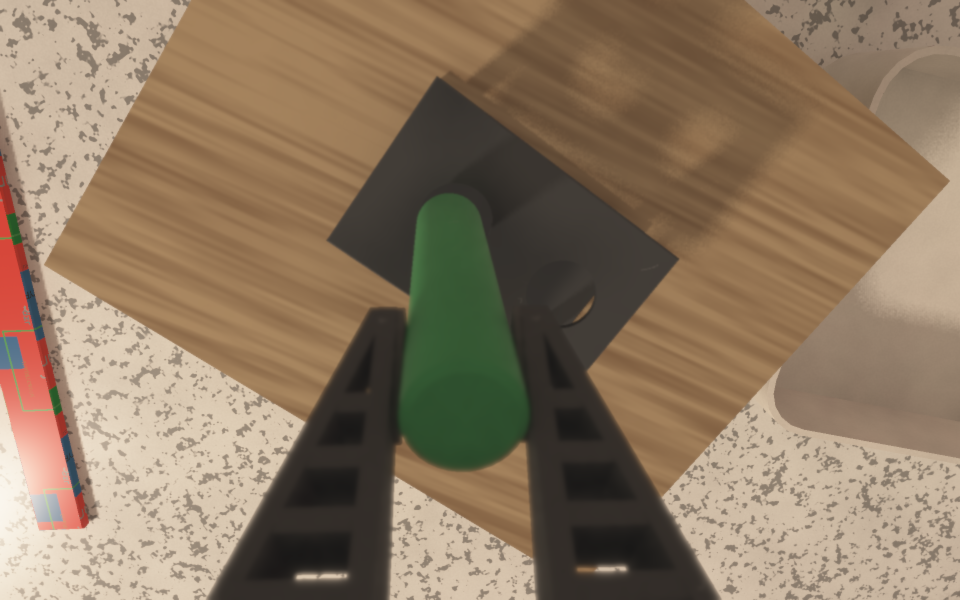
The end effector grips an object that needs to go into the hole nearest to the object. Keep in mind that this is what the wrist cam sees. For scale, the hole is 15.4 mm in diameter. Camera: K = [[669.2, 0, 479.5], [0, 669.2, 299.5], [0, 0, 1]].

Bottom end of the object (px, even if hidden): (449, 223)
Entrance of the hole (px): (455, 220)
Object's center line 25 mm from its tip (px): (452, 262)
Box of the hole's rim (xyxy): [418, 183, 492, 256]
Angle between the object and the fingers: 29 deg
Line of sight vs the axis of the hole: 11 deg

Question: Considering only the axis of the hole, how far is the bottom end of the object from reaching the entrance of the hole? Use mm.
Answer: Can't tell exactly from nearly end-on: about 0 to 14 mm. A side view would help.
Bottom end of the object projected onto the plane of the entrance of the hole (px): (449, 220)
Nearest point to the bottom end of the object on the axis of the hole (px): (455, 223)

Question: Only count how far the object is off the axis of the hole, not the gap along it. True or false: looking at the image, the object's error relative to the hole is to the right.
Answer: False

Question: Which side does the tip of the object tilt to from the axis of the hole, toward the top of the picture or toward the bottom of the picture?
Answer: Up

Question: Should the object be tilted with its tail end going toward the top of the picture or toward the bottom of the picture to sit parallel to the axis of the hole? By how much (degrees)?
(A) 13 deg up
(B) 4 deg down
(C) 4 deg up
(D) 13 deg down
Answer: C

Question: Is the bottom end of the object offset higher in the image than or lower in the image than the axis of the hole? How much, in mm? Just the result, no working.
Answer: 0 mm

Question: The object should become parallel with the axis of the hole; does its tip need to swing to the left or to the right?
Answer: Right
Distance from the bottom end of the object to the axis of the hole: 1 mm
